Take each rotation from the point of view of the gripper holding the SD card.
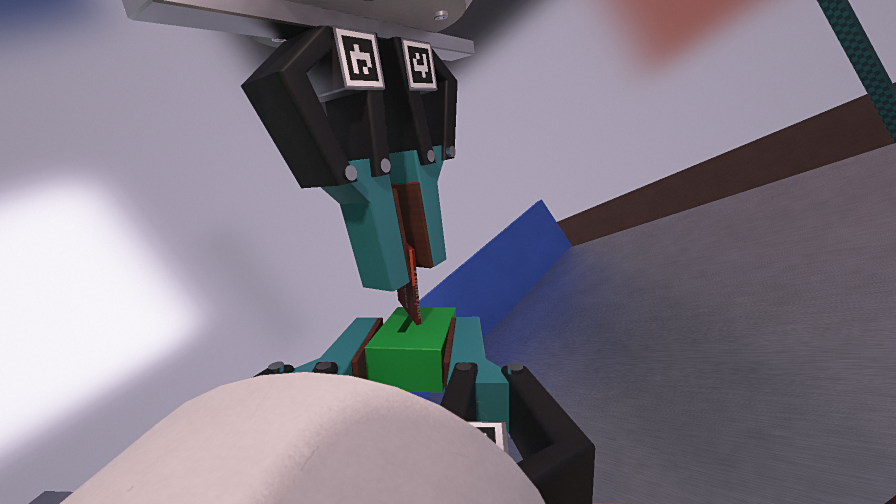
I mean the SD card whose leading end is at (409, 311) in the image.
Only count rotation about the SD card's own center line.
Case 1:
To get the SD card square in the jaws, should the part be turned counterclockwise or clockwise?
Counterclockwise
